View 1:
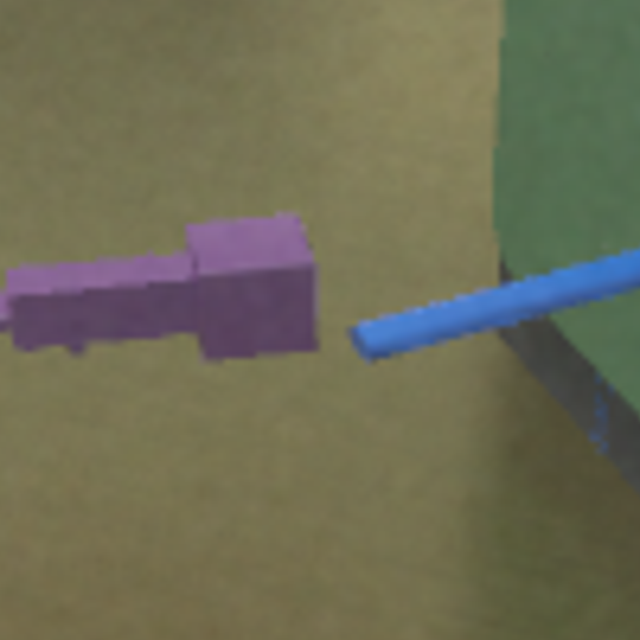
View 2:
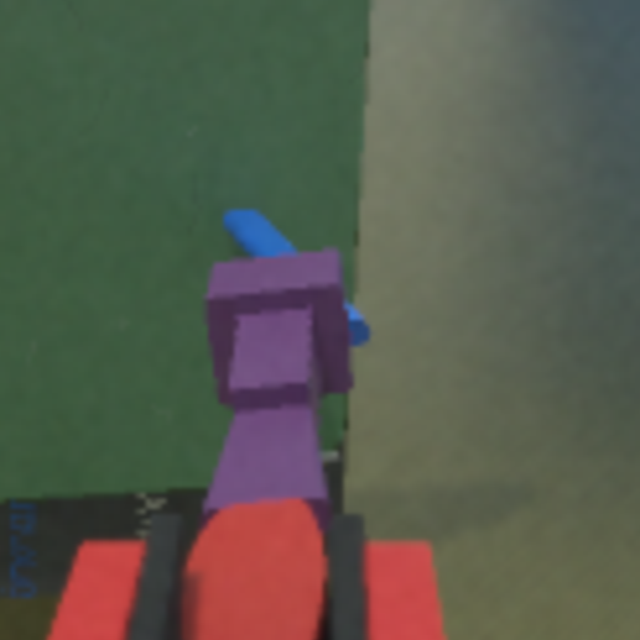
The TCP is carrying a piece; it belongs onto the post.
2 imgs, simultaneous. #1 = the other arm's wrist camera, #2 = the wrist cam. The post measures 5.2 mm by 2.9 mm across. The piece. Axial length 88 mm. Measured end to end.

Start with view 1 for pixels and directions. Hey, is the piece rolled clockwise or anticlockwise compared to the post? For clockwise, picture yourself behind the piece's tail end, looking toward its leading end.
anticlockwise
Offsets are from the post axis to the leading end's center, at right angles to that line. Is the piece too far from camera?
Yes
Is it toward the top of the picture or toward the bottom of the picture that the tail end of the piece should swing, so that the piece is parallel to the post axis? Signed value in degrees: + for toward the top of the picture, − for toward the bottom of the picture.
-9
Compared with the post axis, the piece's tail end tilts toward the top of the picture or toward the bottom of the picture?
up
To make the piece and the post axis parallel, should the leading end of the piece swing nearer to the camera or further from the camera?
further
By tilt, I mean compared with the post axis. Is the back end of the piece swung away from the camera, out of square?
Yes
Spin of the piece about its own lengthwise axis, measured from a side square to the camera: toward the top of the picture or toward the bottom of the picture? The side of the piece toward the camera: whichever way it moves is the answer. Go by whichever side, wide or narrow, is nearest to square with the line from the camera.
down
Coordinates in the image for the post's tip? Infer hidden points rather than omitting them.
[359, 344]
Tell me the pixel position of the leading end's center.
[308, 281]
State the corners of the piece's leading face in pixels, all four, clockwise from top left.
[297, 211], [316, 261], [319, 353], [300, 300]
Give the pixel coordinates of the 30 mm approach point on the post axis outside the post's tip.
[105, 413]
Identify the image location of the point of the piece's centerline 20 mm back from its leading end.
[129, 298]
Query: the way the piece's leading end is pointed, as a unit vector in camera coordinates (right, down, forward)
[0.99, -0.10, 0.10]
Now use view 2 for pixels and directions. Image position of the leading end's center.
[282, 306]
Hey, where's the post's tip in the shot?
[347, 333]
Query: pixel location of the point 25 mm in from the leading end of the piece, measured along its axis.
[275, 387]
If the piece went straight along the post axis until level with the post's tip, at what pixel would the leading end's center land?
[276, 299]
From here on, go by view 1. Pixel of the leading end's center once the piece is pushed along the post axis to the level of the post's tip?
[328, 276]
